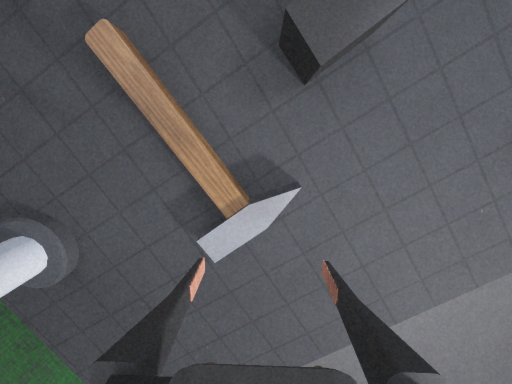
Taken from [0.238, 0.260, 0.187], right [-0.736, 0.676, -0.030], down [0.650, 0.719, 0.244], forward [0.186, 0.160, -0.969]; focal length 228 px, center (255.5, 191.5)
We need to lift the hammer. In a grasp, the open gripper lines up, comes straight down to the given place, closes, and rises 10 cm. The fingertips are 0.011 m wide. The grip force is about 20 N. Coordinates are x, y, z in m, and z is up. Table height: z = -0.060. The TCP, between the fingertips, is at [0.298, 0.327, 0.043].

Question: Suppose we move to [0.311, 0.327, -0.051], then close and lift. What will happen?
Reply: A finger hits the hammer on the way in.

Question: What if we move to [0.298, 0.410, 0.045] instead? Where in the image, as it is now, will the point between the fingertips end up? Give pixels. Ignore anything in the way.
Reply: [337, 340]

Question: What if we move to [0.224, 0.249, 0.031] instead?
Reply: [267, 106]

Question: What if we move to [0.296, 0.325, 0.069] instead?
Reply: [263, 286]

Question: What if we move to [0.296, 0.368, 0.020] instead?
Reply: [297, 282]

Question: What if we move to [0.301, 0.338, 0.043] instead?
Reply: [270, 277]

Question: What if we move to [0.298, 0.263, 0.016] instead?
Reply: [207, 191]

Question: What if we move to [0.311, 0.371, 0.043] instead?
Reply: [290, 314]
